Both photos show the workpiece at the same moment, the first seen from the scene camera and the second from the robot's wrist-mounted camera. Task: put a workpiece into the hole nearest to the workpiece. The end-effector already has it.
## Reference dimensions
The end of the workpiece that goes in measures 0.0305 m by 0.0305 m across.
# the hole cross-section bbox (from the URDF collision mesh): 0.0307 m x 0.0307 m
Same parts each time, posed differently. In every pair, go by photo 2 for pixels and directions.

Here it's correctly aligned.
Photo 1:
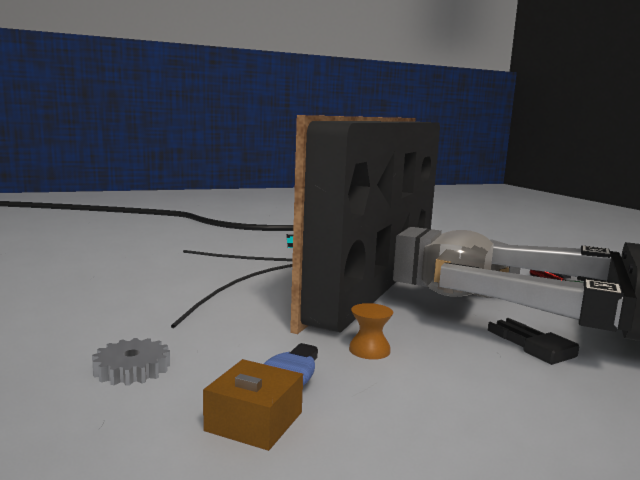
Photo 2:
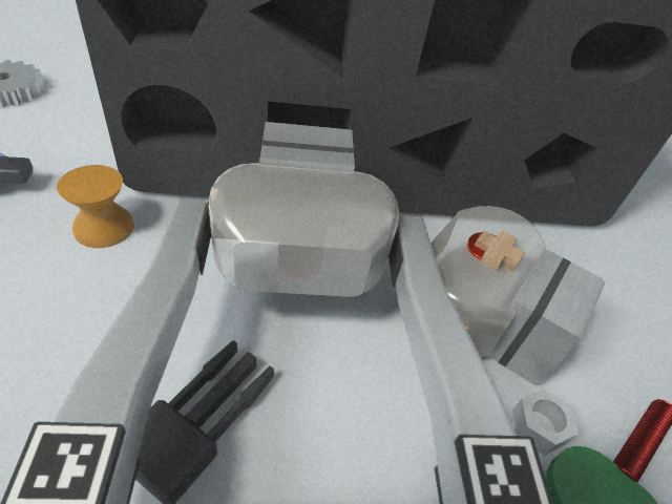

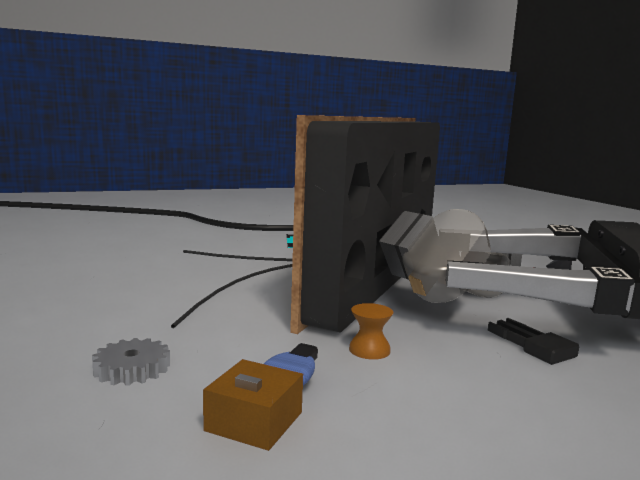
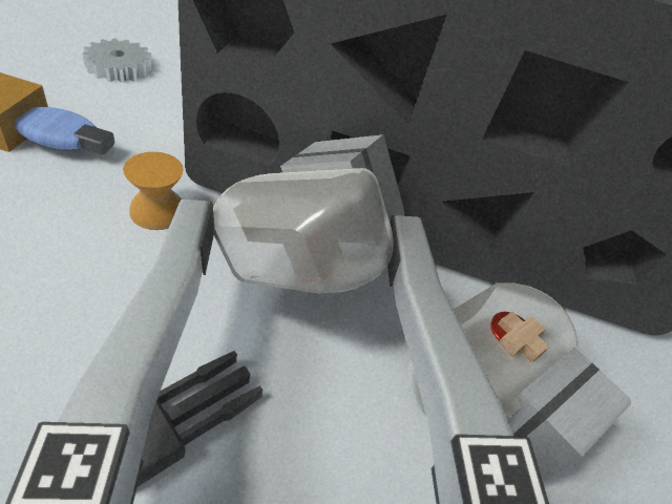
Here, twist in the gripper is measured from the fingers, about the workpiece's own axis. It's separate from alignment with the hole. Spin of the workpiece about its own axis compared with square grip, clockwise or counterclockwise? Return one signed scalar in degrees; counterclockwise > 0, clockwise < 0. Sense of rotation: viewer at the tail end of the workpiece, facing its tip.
29
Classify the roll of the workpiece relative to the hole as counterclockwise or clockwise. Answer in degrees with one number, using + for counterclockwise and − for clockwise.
34
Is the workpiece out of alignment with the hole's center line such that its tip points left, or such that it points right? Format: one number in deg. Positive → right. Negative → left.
19
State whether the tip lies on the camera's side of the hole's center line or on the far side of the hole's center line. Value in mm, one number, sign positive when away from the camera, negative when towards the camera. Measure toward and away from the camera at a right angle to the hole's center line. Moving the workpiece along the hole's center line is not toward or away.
-6.6
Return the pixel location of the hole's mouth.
(361, 175)
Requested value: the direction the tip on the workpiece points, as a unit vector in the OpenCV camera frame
[0.55, -0.54, 0.63]
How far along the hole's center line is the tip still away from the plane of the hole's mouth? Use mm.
9.1 mm

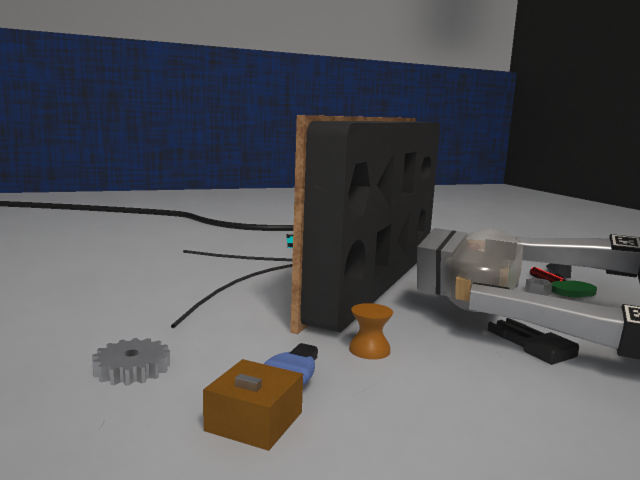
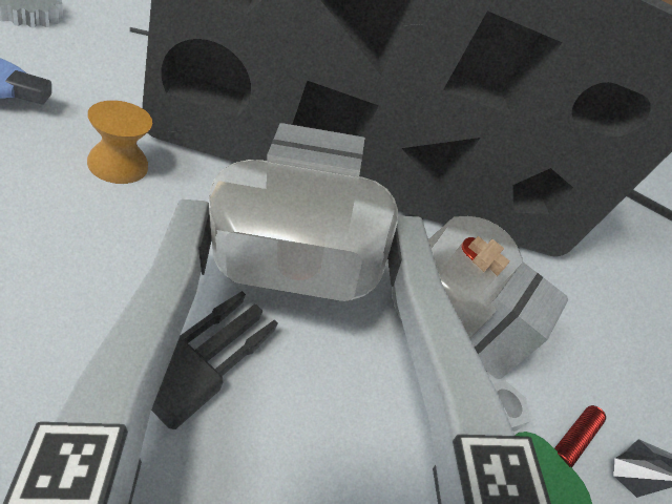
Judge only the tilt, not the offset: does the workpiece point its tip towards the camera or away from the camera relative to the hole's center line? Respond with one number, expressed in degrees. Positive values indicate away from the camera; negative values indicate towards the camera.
2
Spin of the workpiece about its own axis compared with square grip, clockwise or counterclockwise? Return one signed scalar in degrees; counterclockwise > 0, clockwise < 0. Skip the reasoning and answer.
0
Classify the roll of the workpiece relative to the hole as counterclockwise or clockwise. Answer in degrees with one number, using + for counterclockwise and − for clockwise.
13
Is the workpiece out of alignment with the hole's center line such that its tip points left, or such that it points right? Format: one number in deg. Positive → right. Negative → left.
6
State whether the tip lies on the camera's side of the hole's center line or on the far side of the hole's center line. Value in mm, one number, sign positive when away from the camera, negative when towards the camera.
-0.9
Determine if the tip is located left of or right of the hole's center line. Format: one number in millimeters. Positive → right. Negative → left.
-3.8
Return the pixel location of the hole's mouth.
(330, 124)
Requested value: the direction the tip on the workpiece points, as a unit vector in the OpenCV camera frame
[0.12, -0.68, 0.72]
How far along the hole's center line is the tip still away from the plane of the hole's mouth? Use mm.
29.6 mm

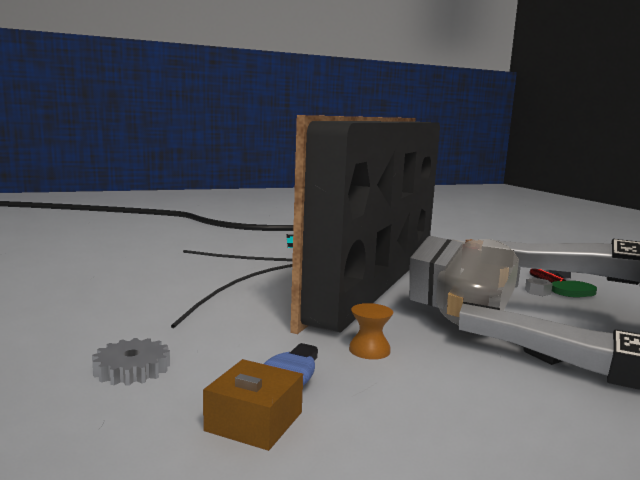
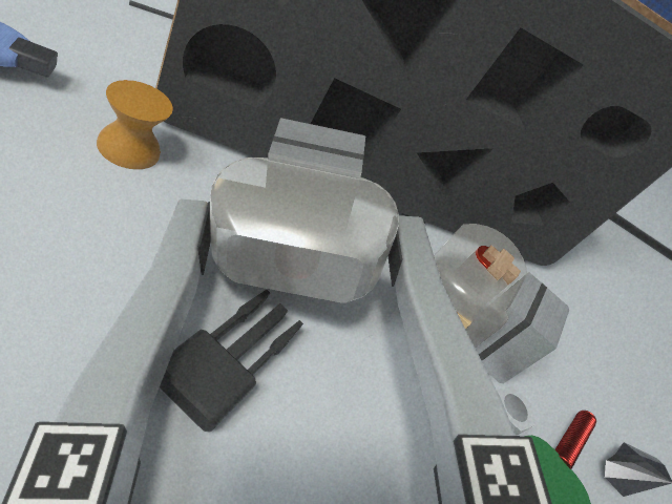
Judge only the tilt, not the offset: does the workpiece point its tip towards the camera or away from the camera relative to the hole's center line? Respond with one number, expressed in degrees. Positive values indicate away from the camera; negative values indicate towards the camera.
0
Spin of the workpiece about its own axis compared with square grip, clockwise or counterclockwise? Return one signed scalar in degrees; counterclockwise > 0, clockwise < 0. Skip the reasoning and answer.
-3
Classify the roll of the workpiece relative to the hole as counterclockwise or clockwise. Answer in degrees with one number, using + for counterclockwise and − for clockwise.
17
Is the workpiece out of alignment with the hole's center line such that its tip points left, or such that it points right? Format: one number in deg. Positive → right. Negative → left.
7
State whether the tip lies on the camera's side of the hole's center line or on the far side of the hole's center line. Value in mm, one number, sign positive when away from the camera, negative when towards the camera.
-2.9
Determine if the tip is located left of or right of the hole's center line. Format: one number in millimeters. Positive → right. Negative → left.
-13.6
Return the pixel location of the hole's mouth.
(350, 124)
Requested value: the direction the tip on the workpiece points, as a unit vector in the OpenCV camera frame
[0.11, -0.72, 0.68]
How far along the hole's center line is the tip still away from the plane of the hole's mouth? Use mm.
28.1 mm

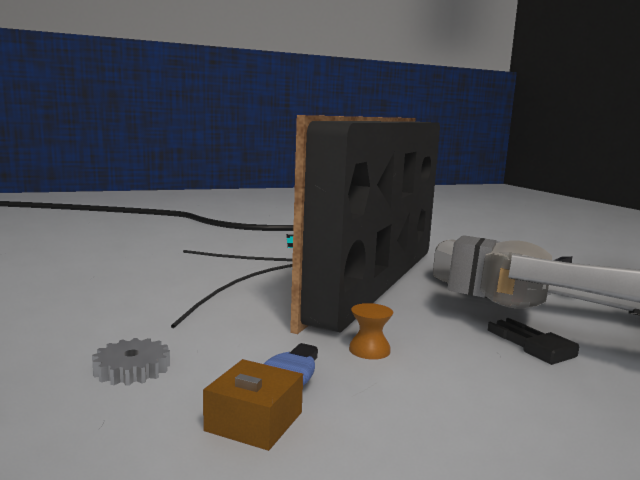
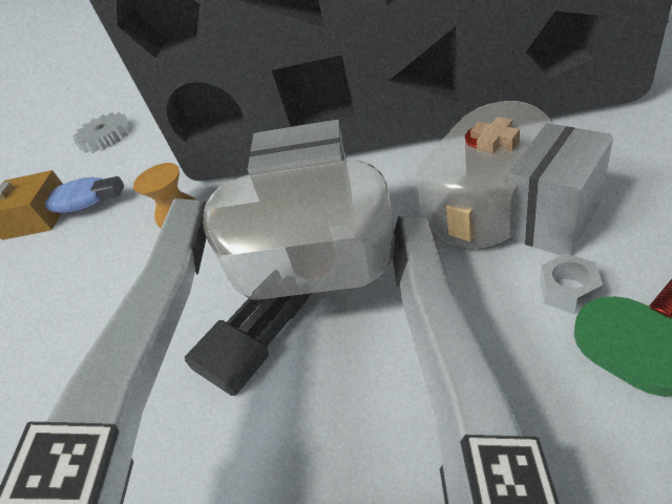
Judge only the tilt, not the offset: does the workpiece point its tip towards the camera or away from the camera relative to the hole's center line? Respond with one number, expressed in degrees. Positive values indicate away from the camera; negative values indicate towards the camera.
-1
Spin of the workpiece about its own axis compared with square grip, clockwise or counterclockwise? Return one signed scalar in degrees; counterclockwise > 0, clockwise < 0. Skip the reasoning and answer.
17
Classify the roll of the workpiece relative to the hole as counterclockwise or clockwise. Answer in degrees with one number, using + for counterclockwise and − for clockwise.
-3
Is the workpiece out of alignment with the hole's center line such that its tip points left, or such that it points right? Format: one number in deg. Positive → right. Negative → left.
-2
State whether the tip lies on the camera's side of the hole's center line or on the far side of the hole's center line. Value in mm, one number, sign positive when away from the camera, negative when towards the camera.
0.8
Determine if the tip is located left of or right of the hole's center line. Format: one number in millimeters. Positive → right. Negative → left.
-1.8
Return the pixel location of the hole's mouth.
(315, 95)
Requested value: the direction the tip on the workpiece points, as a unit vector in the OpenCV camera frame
[-0.02, -0.73, 0.69]
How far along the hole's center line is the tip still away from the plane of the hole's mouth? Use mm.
47.9 mm
